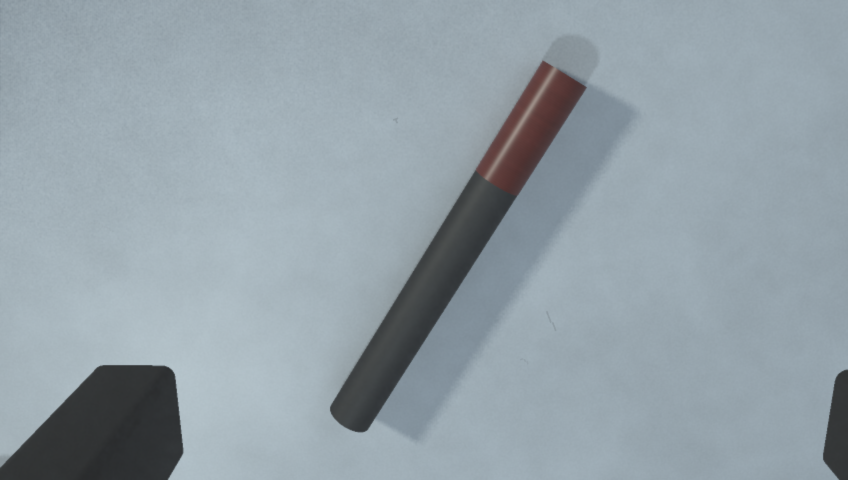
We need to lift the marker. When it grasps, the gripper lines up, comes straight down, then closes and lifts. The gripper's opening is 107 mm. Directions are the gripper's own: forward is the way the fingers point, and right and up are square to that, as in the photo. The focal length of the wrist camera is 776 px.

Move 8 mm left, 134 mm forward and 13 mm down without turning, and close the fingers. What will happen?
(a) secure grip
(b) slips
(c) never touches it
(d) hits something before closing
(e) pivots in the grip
a

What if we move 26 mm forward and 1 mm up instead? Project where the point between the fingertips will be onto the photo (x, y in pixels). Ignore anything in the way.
(491, 339)

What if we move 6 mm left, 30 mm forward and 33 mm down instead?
(457, 475)

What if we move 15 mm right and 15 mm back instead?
(604, 463)

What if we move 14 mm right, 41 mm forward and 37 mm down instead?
(543, 464)

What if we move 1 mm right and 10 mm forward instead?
(500, 383)

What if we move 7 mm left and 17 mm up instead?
(459, 316)
